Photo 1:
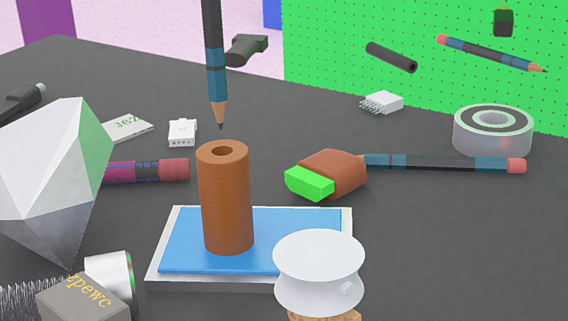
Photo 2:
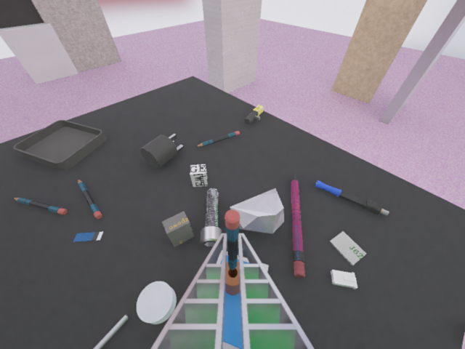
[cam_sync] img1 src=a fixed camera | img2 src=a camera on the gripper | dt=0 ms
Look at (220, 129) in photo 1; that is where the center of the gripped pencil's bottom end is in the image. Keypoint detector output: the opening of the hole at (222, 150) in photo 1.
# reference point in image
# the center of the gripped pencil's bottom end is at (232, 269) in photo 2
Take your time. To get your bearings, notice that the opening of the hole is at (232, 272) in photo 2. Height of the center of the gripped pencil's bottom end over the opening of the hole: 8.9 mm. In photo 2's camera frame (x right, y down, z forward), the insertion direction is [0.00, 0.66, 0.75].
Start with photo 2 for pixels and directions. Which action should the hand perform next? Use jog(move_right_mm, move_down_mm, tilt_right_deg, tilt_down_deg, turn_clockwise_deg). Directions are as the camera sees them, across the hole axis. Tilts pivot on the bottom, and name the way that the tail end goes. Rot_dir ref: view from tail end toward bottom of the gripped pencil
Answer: jog(0.4, -0.1, 0, 0, 0)
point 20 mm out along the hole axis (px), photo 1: (218, 101)
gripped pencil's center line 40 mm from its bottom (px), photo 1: (212, 25)
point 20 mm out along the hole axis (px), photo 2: (232, 265)
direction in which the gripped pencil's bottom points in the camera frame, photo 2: [0.00, 0.66, 0.75]
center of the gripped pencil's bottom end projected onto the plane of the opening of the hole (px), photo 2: (232, 272)
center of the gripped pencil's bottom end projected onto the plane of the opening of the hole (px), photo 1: (222, 151)
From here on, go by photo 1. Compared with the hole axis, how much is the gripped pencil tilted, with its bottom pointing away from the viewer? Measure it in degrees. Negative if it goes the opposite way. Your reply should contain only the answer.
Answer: 0
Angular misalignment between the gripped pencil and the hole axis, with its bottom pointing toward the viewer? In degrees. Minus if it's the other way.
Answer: 0
